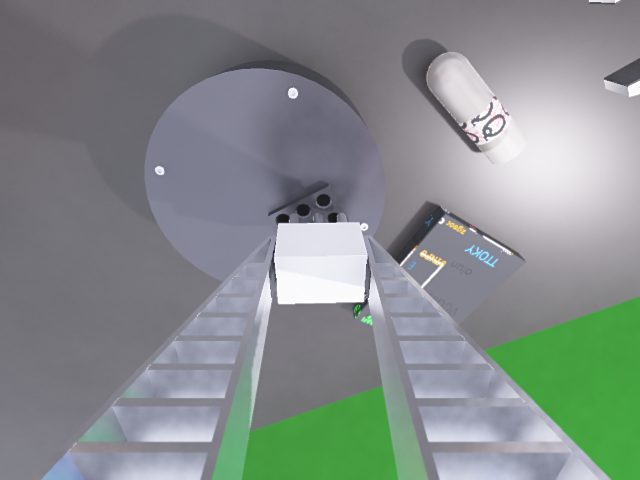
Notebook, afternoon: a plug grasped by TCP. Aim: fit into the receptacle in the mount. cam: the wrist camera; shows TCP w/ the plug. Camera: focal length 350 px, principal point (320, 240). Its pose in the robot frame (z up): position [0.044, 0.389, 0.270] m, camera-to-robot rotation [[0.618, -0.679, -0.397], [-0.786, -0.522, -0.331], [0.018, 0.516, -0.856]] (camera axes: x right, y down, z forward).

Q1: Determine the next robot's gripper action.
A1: Roll the plug 27.9 degrees anticlockwise, as seen from its tail end. Move the plug 4.8 mm to the left and 1.0 mm nearer to the camera. Then push it straight in.

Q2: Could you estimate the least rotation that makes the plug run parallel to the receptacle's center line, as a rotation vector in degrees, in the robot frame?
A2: [-2, 1, 0]

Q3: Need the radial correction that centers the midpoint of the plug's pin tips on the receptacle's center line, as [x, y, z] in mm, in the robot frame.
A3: [-2.2, 4.4, 0.0]

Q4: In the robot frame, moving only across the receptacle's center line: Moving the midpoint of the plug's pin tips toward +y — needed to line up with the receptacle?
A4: Yes

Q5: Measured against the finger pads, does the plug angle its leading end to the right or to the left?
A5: Left
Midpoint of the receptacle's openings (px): (308, 220)
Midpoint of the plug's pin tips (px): (317, 227)
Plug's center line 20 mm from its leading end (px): (319, 249)
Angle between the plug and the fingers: 4.5 degrees
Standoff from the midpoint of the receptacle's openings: 6.2 mm
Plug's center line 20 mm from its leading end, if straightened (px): (318, 247)
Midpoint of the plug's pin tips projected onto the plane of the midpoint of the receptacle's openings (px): (317, 221)
